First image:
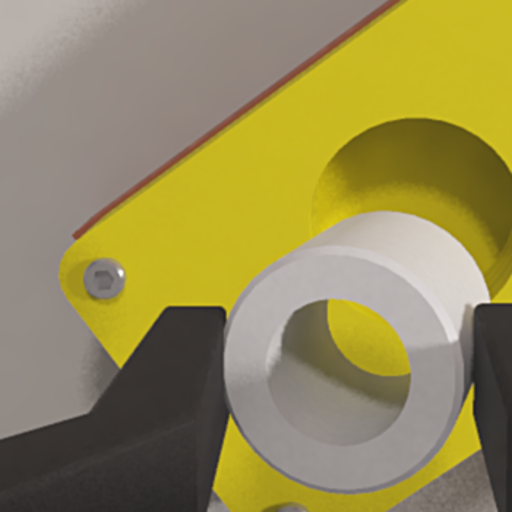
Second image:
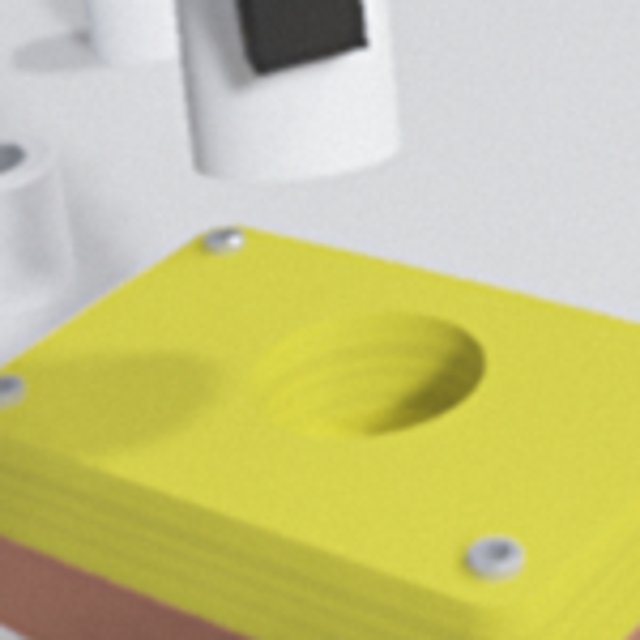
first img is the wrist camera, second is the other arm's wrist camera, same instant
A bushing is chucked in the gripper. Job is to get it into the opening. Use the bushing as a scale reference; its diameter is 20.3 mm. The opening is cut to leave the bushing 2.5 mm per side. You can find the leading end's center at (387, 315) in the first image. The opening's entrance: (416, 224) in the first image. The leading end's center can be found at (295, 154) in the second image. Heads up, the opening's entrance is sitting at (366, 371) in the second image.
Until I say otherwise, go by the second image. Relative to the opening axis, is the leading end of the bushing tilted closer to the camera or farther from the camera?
Closer
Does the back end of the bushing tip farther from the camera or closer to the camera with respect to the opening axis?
Farther
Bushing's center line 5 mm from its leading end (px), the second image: (290, 105)
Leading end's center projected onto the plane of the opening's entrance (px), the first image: (391, 251)
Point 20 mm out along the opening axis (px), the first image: (417, 270)
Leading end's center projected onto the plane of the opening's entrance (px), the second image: (328, 366)
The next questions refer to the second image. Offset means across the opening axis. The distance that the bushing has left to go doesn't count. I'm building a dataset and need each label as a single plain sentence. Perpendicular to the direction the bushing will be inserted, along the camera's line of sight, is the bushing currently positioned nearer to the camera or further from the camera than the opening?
It is positioned further from the camera.
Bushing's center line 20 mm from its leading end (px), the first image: (340, 369)
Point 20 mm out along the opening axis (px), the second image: (342, 199)
